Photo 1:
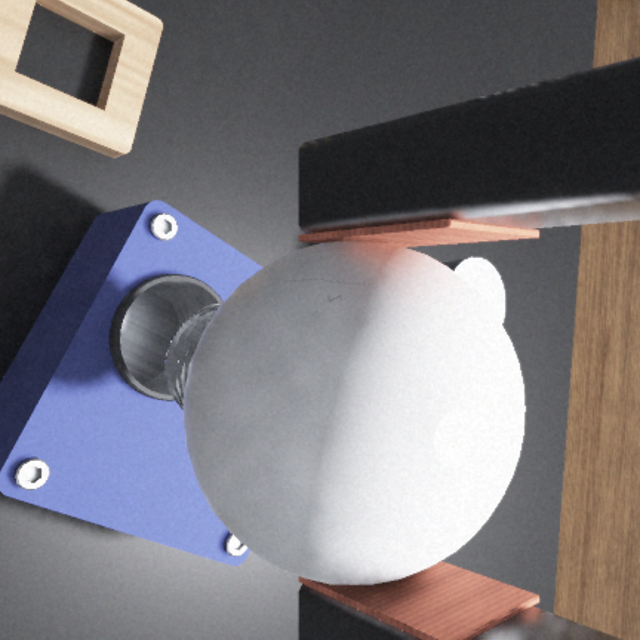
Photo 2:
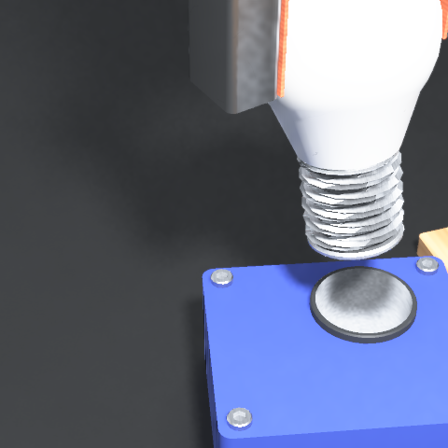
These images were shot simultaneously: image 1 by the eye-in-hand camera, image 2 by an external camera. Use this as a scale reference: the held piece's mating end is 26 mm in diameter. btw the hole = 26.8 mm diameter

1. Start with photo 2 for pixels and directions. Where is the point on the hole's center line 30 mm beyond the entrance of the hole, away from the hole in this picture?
[373, 212]

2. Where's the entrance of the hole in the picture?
[363, 299]

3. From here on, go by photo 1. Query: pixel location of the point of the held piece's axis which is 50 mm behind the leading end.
[339, 400]

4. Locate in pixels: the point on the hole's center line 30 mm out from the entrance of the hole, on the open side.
[245, 342]

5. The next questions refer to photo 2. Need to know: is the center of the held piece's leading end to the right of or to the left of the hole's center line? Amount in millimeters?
Left, 4 mm

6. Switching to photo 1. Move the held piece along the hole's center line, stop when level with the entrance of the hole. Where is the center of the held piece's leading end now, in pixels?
[173, 357]

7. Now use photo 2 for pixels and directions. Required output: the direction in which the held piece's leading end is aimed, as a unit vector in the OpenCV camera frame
[0.12, 0.80, 0.58]

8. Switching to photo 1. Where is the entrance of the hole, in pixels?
[177, 337]

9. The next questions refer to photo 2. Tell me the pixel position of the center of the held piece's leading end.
[355, 235]

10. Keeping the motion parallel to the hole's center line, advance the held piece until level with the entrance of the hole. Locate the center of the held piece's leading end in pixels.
[348, 303]

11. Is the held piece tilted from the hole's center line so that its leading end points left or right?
Right

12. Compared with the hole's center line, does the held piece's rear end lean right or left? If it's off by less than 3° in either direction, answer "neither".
Left

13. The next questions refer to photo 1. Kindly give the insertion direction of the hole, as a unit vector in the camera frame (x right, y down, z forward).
[-0.69, 0.00, 0.73]

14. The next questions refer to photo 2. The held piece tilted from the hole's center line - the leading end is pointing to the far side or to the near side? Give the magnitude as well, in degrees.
Near side, 7°

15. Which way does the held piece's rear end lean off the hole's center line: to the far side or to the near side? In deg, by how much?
Far side, 7°

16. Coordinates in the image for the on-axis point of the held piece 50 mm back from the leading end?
[341, 50]

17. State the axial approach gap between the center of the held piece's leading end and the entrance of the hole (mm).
24 mm

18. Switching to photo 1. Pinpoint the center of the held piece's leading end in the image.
[225, 363]

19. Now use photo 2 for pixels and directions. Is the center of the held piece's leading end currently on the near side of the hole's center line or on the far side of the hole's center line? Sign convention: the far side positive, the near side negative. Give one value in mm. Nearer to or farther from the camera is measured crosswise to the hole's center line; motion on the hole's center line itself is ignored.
-2

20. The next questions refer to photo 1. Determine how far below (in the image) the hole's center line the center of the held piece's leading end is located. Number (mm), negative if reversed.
5
